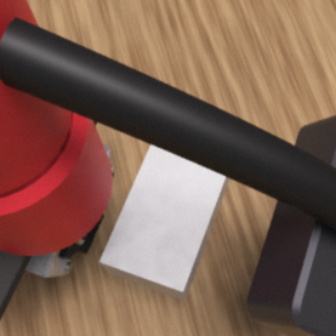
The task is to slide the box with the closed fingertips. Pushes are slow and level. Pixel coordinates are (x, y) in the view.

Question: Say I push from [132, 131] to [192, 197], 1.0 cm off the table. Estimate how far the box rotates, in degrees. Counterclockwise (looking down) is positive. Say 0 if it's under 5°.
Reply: -27
